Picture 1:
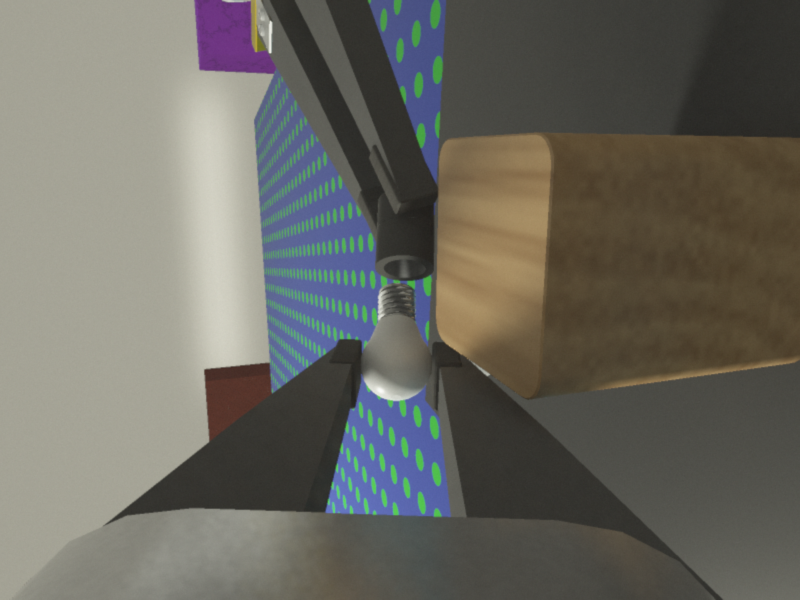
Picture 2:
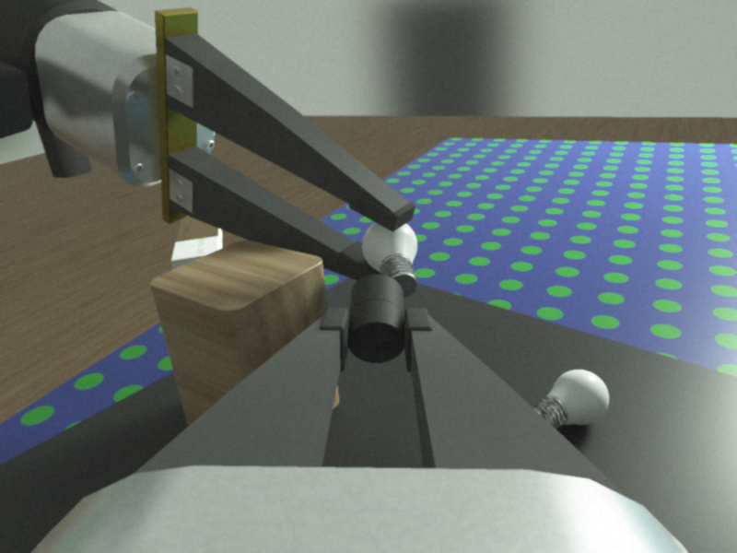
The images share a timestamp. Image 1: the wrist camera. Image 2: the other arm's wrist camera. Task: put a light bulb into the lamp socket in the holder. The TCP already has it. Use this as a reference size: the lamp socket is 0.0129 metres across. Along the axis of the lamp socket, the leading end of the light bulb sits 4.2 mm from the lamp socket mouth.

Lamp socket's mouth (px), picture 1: (404, 268)
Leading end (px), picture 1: (397, 292)
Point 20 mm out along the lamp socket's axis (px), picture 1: (402, 329)
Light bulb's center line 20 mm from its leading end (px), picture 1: (396, 347)
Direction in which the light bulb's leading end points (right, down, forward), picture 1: [0.01, -0.85, 0.53]
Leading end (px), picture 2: (401, 286)
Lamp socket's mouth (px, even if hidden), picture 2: (376, 295)
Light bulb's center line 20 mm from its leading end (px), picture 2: (392, 253)
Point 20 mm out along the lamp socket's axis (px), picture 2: (377, 261)
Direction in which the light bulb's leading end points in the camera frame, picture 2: [0.14, 0.61, -0.78]
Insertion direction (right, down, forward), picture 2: [-0.02, 0.61, -0.79]
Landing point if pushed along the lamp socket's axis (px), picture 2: (402, 294)
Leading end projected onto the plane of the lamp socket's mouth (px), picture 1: (397, 280)
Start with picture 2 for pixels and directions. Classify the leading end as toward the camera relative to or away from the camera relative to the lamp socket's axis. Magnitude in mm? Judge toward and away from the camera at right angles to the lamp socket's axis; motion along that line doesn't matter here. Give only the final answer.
0.2 mm toward
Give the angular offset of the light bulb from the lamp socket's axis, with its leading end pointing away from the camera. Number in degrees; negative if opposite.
1
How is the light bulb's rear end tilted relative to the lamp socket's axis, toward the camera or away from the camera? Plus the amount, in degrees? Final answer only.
1° toward
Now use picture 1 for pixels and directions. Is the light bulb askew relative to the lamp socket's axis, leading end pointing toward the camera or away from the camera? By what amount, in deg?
9° away
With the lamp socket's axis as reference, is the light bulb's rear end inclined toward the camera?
Yes
